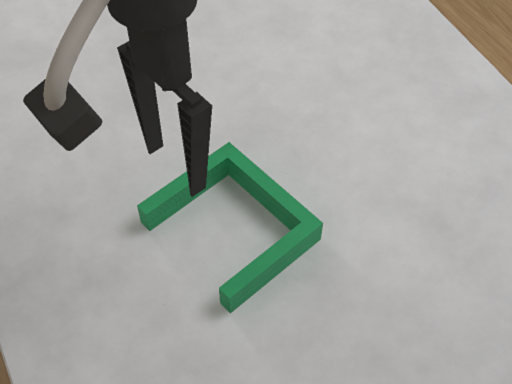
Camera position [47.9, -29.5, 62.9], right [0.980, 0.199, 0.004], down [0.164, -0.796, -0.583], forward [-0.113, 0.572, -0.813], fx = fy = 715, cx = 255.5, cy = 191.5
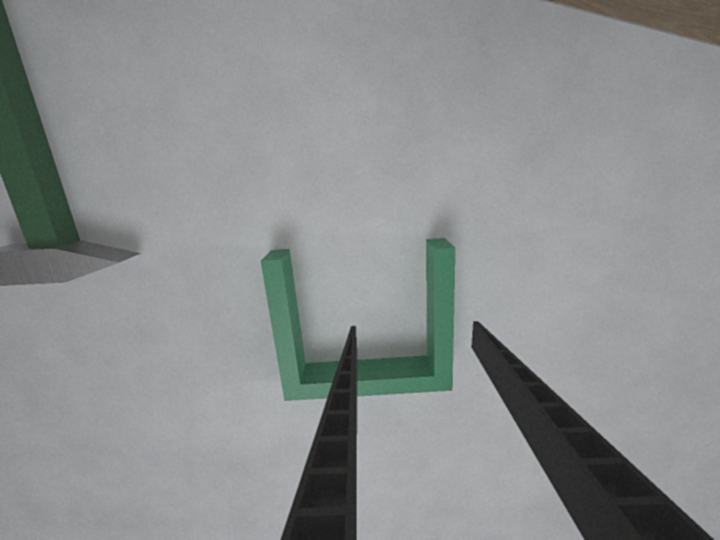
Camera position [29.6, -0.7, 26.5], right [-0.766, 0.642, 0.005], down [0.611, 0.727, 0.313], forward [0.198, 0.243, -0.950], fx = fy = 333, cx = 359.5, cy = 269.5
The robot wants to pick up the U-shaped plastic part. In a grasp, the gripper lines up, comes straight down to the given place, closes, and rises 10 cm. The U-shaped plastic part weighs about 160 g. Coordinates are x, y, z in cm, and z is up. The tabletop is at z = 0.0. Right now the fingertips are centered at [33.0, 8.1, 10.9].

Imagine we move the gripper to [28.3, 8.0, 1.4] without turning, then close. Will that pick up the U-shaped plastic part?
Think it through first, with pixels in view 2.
Open fingertips: [404, 241] and [483, 237]
Their height above the table: 1.4 cm
Way in: clear.
The fingers overlap it by 1.7 cm from their tips.
Width at the pads: 1.5 cm
Once gripped, the pads press on it head-on.
Weight: about 160 g
Center of mass: [364, 339], 10.1 cm horizontally from the middle of where it's gripped
The pads can hold that.
Answer: Yes.
